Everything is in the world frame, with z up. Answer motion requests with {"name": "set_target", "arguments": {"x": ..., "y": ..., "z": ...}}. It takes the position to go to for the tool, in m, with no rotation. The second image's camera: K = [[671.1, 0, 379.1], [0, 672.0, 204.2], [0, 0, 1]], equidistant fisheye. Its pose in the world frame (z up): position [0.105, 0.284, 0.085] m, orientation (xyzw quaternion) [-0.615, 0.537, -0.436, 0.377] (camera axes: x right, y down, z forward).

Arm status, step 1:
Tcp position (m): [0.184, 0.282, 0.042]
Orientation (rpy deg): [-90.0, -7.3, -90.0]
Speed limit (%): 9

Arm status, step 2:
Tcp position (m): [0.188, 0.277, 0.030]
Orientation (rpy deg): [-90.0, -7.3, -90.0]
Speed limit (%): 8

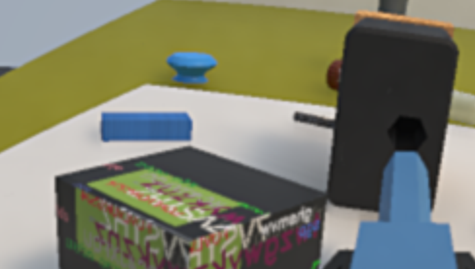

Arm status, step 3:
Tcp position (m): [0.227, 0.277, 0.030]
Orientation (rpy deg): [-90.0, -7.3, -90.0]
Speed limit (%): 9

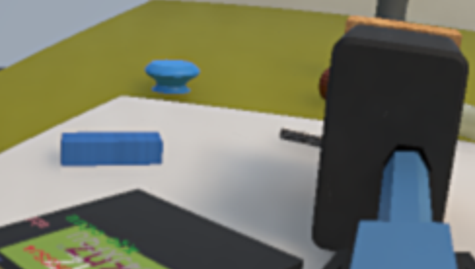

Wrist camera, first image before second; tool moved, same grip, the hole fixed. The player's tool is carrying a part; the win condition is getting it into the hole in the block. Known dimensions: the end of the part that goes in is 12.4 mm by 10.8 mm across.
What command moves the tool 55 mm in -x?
{"name": "set_target", "arguments": {"x": 0.172, "y": 0.277, "z": 0.030}}

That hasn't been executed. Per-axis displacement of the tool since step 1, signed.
[0.043, -0.005, -0.012]

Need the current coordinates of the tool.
[0.227, 0.277, 0.030]

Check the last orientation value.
[-90.0, -7.3, -90.0]
